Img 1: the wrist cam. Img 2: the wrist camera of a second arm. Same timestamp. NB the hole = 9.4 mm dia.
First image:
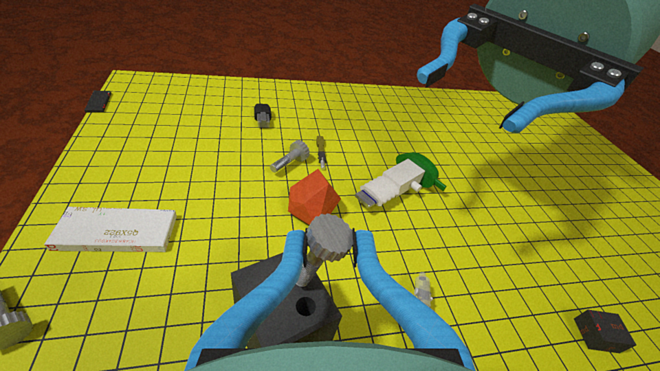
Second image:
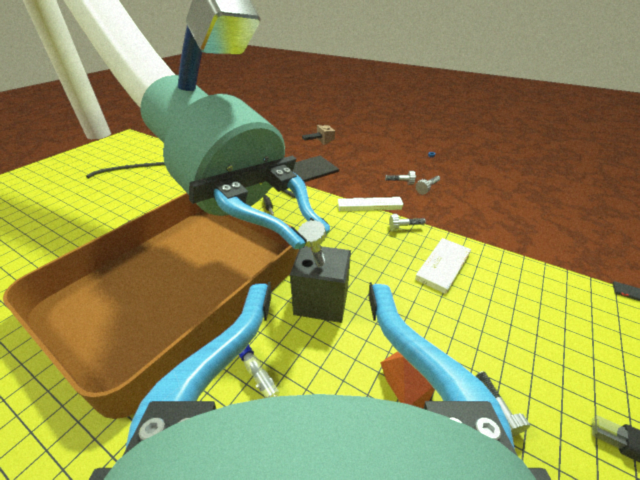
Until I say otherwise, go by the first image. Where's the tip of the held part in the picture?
(300, 279)
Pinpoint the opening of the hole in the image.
(305, 306)
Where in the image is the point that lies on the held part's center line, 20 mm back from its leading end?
(316, 257)
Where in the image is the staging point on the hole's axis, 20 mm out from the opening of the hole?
(310, 284)
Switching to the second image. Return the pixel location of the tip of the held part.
(320, 262)
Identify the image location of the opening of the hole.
(307, 263)
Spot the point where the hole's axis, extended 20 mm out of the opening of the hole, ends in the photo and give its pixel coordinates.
(306, 244)
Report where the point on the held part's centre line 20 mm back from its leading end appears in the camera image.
(315, 247)
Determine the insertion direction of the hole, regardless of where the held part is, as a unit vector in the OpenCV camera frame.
[0.00, 0.77, 0.64]
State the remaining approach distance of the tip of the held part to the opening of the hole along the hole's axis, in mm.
5 mm
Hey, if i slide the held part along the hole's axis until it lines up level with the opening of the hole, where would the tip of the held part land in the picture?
(320, 267)
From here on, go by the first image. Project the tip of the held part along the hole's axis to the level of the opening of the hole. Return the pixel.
(300, 284)
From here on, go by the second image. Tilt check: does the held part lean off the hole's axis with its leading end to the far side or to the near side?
Far side
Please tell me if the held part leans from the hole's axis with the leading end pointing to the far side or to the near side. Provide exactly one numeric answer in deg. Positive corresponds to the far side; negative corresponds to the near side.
11
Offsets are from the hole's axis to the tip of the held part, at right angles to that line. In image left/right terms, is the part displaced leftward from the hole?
No
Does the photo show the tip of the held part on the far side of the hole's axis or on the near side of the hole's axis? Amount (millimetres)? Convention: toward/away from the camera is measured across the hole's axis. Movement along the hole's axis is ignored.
5 mm to the near side
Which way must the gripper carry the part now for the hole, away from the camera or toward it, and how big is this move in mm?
Away from the camera, 5 mm.
